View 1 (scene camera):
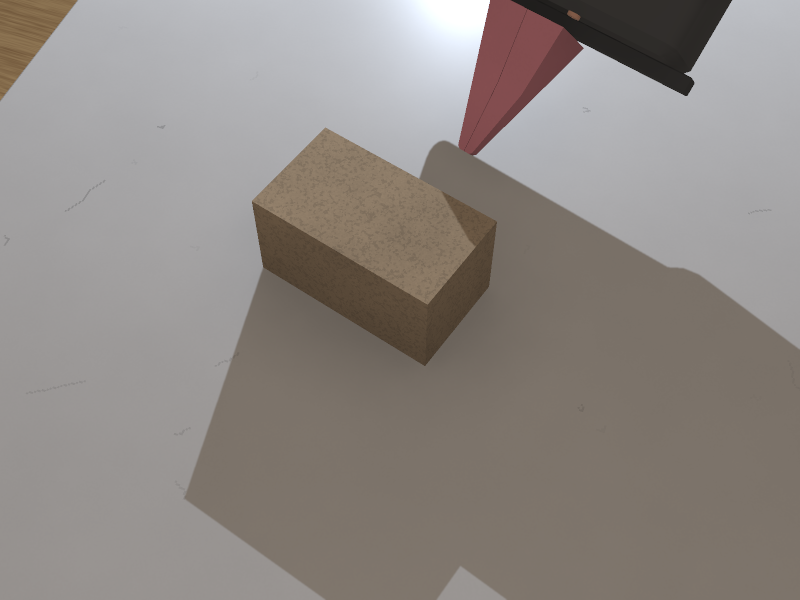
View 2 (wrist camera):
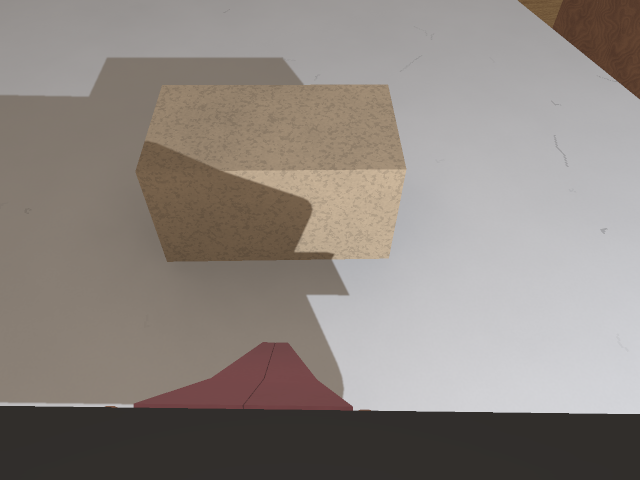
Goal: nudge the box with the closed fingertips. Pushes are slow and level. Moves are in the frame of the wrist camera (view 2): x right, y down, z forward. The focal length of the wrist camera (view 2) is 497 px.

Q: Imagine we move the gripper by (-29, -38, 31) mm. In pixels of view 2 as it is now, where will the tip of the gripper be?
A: (194, 213)

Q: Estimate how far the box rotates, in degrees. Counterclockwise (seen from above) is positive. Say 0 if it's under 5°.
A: -14
